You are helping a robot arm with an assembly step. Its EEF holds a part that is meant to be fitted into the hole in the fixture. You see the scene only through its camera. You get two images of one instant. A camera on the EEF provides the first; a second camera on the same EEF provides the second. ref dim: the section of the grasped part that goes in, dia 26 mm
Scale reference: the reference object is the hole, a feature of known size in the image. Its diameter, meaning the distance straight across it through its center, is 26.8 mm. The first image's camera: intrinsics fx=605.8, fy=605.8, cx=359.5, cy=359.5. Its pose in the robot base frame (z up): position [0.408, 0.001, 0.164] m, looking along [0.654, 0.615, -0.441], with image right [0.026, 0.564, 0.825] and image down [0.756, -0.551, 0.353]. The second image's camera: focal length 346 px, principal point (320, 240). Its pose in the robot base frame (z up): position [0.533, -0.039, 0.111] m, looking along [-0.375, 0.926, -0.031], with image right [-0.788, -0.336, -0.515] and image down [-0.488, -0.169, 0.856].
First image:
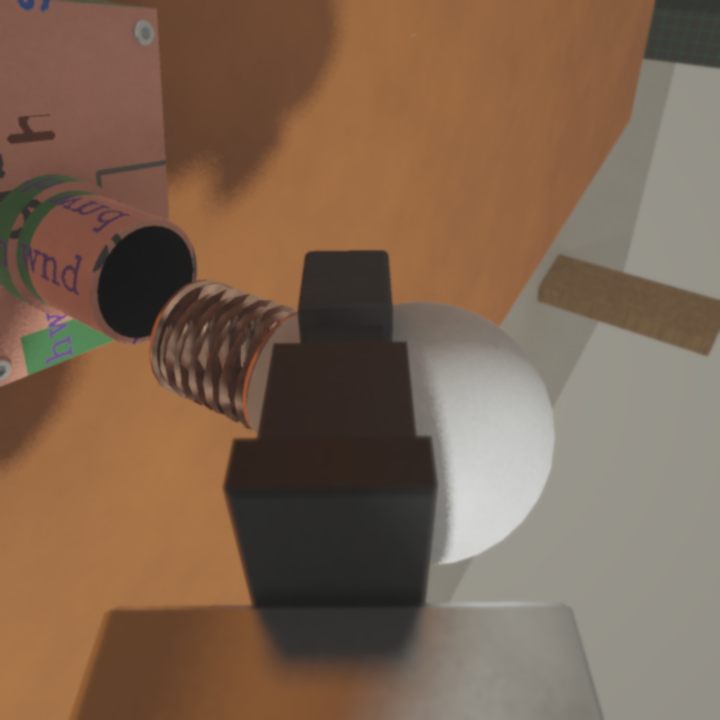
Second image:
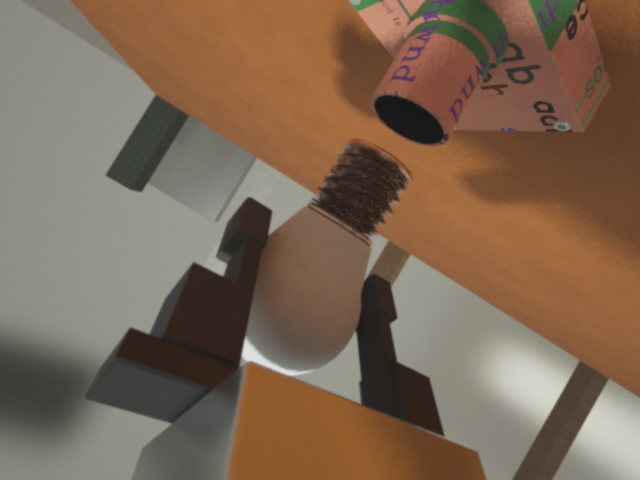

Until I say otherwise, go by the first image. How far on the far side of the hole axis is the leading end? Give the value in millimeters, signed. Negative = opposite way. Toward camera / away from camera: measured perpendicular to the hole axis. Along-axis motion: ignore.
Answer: -0.5
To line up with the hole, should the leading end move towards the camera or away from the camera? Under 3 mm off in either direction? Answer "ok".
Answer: ok
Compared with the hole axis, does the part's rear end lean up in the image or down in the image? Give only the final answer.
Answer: Up
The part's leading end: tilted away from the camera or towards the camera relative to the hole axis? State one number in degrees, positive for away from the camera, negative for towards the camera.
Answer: -2
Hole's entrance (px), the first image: (148, 283)
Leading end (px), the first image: (192, 335)
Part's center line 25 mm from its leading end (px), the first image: (285, 374)
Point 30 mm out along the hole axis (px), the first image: (245, 326)
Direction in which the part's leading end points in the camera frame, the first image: [-0.85, -0.33, 0.41]
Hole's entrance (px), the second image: (407, 121)
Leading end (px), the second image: (380, 160)
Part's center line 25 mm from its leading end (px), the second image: (339, 224)
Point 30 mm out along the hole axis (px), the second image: (363, 195)
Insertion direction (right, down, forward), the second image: [0.52, -0.86, 0.03]
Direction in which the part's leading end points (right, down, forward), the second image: [0.53, -0.85, -0.02]
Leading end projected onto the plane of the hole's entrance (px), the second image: (409, 112)
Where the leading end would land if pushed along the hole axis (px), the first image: (134, 307)
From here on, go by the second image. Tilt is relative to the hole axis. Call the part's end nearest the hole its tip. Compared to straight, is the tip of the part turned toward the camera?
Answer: Yes
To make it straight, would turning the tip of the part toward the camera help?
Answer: No
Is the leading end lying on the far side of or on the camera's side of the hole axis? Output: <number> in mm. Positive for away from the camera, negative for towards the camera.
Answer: -6.3
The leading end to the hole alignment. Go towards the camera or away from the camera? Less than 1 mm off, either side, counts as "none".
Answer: Away
